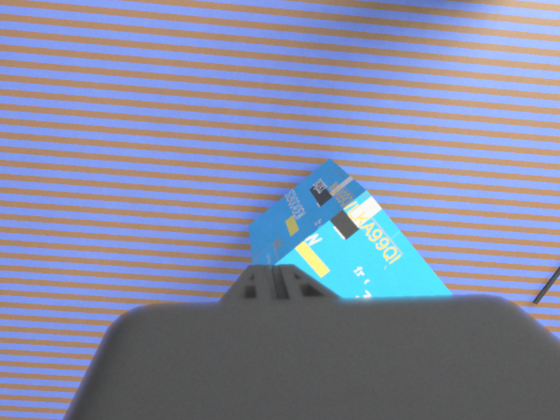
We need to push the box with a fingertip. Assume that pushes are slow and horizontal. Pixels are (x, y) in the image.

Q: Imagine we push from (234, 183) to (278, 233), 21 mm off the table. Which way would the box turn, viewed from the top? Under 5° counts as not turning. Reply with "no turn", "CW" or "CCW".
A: CCW
